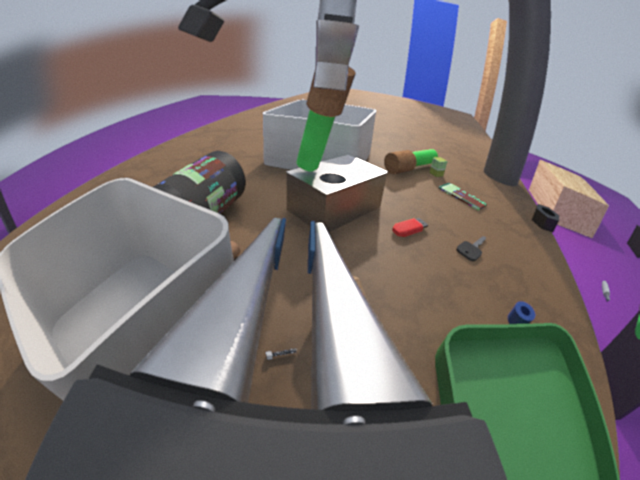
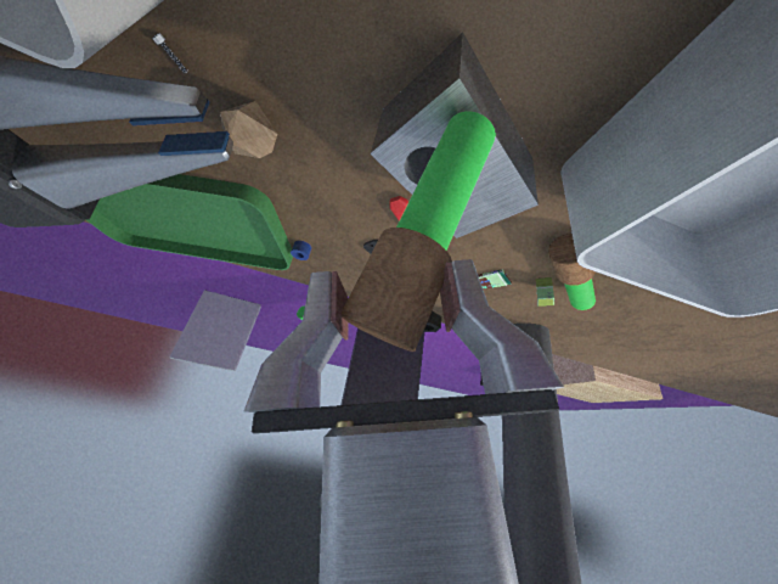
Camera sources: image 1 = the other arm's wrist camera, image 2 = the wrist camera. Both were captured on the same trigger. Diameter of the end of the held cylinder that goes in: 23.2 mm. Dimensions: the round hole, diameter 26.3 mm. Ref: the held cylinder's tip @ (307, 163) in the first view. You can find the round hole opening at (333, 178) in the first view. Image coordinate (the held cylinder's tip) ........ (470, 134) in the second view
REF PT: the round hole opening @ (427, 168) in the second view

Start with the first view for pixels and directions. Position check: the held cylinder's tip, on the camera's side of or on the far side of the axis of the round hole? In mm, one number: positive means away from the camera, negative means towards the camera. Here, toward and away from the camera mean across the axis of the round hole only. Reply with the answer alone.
18
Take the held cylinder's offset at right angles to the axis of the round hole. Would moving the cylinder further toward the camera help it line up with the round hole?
Yes
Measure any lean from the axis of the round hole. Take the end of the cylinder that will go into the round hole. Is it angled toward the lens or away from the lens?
Away from the lens
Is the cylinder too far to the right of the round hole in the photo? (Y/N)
N
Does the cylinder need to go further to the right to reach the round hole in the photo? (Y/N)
Y
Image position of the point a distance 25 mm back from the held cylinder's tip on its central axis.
(313, 143)
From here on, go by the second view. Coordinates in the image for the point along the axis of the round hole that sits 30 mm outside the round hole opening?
(421, 207)
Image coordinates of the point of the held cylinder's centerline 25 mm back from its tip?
(450, 175)
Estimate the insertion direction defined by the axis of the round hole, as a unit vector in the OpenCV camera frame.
[0.15, -0.88, 0.45]
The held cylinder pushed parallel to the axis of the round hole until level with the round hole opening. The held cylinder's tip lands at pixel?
(470, 126)
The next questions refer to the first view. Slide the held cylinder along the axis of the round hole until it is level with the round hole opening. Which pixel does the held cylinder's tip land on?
(307, 169)
